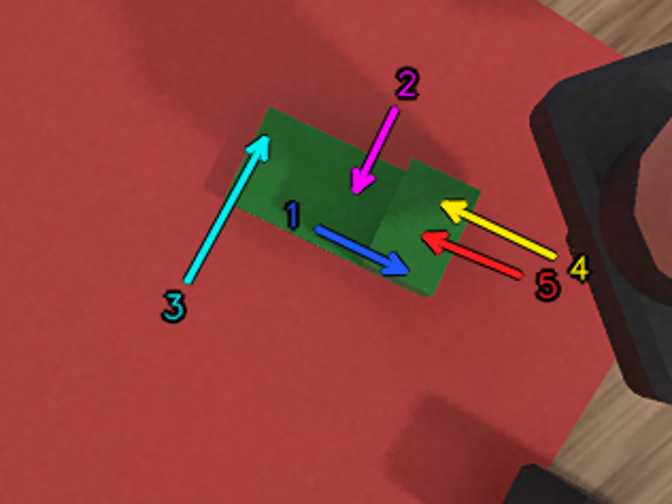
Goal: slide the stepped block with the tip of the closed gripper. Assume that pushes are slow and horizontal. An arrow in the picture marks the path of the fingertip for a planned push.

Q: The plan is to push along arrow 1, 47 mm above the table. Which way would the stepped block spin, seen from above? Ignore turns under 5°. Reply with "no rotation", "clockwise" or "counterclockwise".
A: counterclockwise

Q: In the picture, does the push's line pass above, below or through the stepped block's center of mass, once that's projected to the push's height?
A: Below it

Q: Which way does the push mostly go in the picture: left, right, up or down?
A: right

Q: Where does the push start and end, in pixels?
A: From (318, 229) to (403, 270)
